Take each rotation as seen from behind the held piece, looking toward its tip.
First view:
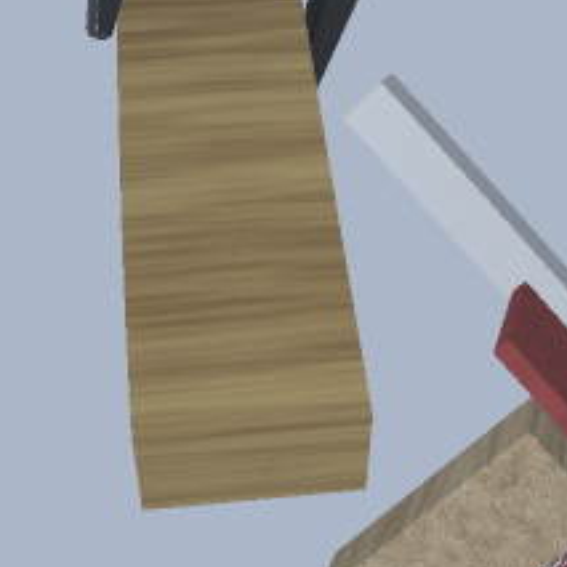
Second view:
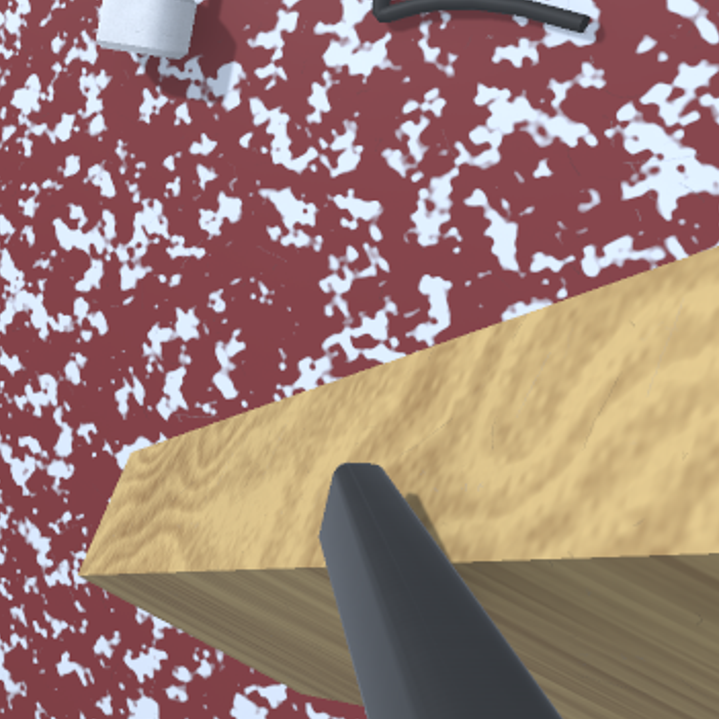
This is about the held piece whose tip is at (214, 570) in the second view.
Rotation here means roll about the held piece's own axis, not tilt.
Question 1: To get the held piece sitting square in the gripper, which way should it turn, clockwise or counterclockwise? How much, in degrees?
counterclockwise, 26.8°
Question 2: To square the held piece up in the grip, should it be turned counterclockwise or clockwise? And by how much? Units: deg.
counterclockwise, 26.8°
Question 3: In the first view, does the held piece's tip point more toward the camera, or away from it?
toward
